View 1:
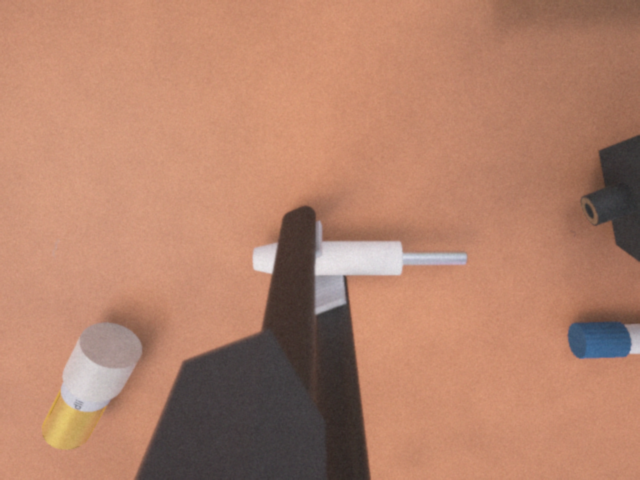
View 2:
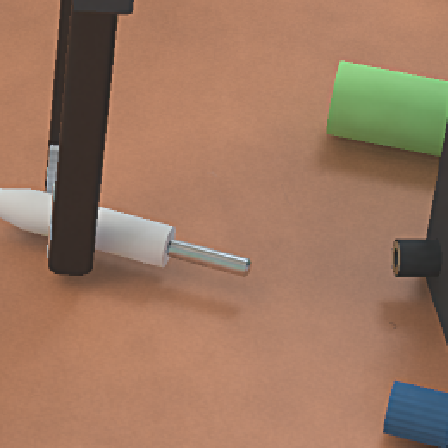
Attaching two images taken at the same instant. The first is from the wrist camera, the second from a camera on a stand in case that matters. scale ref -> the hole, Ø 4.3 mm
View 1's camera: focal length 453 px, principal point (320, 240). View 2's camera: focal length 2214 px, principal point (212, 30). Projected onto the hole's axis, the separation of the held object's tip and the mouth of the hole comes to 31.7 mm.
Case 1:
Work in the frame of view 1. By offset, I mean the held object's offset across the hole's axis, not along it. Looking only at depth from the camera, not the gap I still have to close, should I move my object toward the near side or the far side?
Toward the near side.
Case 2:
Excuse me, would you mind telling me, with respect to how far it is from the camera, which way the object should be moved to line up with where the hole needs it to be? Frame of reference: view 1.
Nearer the camera
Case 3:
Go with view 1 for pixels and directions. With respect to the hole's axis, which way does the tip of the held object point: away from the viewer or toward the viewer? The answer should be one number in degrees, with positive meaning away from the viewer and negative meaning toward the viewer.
13
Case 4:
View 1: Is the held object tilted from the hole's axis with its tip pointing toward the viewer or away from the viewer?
away
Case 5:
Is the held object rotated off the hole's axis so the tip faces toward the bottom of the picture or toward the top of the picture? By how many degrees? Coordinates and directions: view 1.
down, 20°
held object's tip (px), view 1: (466, 257)
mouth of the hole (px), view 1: (589, 210)
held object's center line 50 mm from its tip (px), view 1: (280, 258)
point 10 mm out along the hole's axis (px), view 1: (549, 225)
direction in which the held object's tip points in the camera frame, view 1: [1.00, -0.01, 0.00]
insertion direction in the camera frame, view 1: [0.91, -0.37, -0.18]
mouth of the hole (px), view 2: (396, 257)
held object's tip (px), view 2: (249, 268)
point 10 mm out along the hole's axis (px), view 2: (350, 257)
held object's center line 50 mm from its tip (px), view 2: (27, 209)
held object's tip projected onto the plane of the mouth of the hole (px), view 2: (396, 270)
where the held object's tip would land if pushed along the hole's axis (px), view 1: (586, 213)
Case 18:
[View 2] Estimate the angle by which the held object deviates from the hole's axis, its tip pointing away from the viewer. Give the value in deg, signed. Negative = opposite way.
-19
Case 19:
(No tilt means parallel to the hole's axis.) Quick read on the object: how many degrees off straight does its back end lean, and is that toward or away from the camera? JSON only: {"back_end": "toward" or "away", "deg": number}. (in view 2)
{"back_end": "away", "deg": 19}
